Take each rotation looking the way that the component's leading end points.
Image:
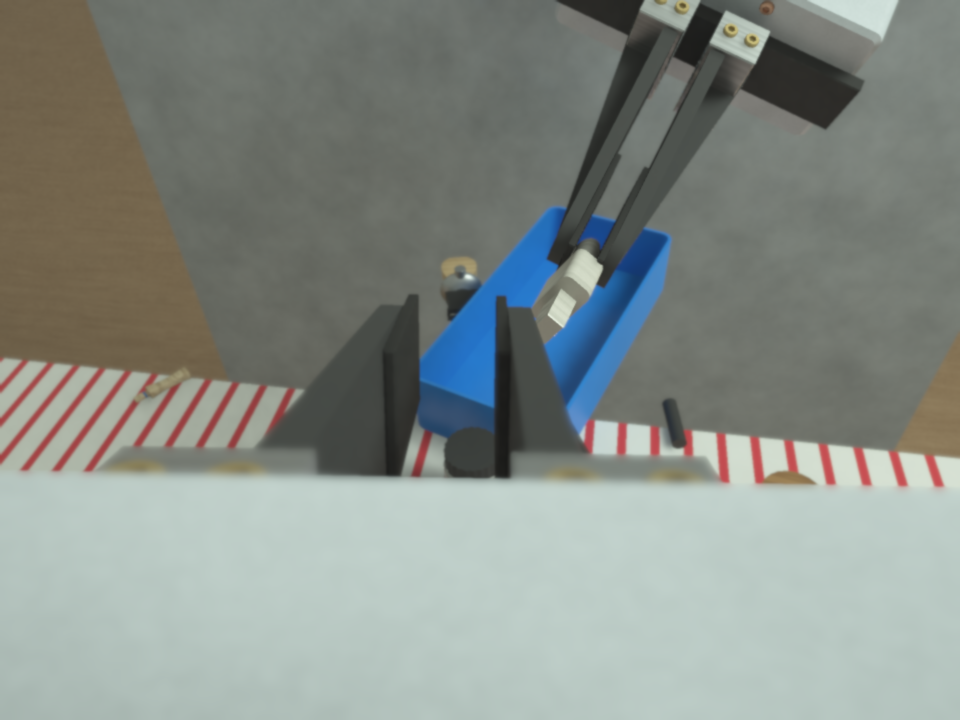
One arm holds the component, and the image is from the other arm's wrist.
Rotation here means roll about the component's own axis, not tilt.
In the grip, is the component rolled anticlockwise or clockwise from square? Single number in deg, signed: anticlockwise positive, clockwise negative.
+16
